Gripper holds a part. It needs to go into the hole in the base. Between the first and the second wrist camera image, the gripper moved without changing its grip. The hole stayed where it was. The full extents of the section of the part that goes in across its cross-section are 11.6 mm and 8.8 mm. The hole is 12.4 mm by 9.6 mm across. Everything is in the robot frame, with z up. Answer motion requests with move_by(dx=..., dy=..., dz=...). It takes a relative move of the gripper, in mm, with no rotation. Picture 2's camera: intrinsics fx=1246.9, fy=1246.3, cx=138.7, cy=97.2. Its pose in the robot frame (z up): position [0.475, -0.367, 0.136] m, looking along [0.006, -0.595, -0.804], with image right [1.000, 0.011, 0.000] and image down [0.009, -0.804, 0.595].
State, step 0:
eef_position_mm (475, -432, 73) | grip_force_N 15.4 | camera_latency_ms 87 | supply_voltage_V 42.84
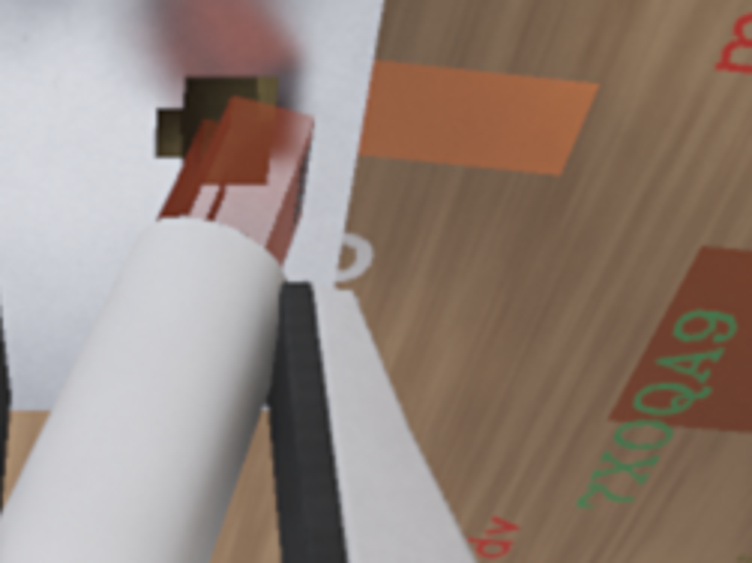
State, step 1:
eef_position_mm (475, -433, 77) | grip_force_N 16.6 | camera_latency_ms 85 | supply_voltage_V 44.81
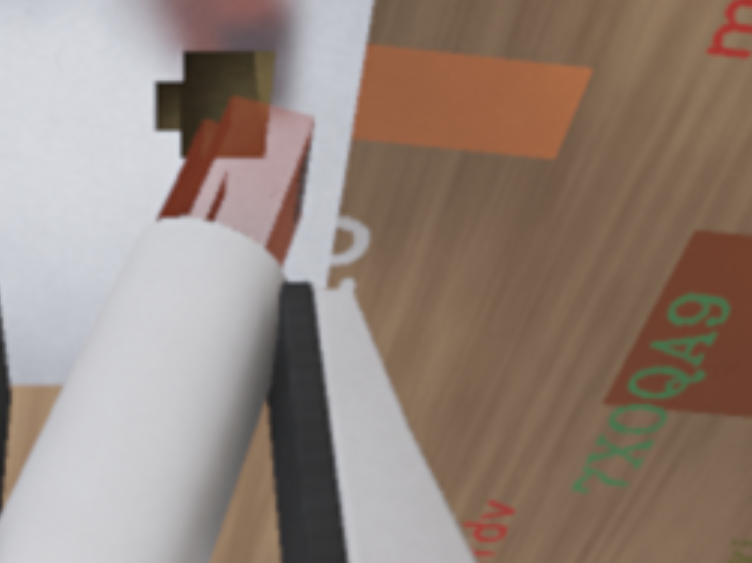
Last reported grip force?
16.6 N
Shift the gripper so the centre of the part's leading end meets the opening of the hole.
move_by(dx=-3, dy=1, dz=-5)
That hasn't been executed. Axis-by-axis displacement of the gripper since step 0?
(0, -1, 4)
